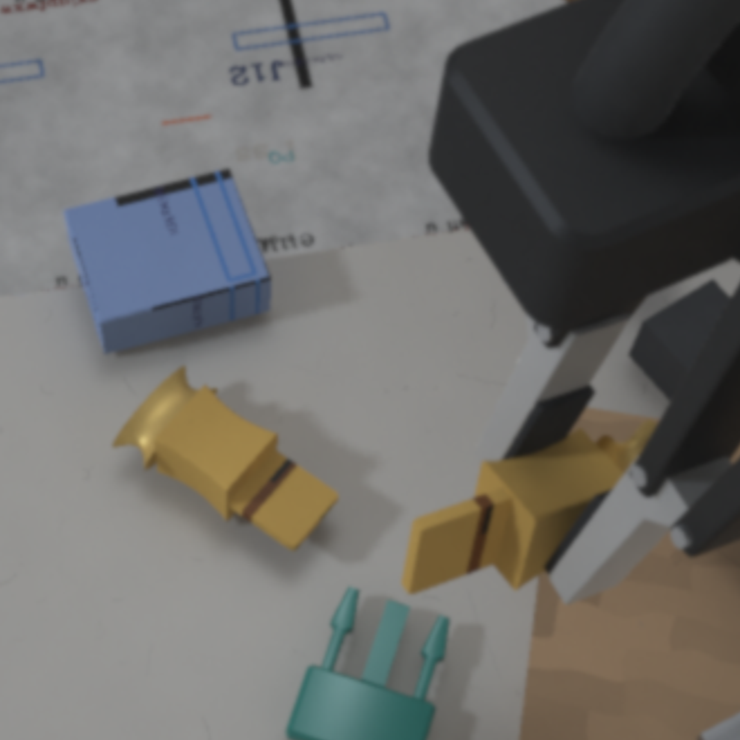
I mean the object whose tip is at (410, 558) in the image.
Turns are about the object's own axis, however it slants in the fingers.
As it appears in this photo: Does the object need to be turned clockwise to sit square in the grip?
Yes
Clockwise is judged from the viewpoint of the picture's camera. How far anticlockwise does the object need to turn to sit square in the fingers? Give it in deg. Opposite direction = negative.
-16
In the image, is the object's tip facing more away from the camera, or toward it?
Toward
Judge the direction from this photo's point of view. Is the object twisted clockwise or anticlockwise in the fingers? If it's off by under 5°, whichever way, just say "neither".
Anticlockwise
